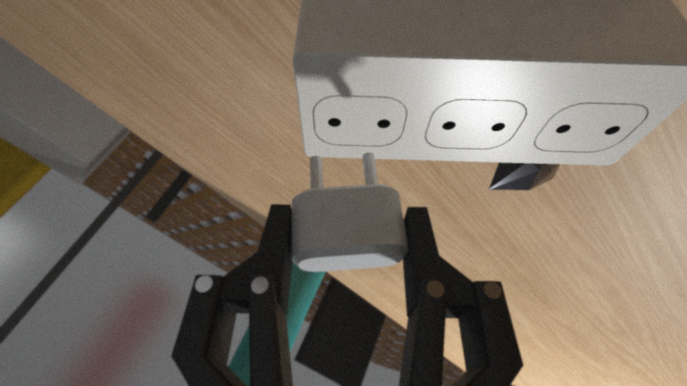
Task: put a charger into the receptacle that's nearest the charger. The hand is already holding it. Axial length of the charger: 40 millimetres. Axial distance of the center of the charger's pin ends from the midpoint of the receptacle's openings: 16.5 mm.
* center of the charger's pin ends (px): (341, 156)
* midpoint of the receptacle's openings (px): (359, 123)
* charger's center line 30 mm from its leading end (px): (348, 233)
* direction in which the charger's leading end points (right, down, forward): [-0.07, -0.88, 0.47]
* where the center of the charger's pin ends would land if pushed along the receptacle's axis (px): (343, 121)

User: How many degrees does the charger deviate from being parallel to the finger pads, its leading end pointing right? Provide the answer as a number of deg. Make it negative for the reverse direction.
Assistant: -5

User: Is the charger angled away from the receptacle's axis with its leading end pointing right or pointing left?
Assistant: left

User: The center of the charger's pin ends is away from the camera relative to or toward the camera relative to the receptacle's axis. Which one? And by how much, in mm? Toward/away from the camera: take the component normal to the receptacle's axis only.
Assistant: toward, 0.6 mm

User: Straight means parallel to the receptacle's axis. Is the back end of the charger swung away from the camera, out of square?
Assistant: Yes

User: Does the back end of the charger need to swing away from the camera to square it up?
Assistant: No
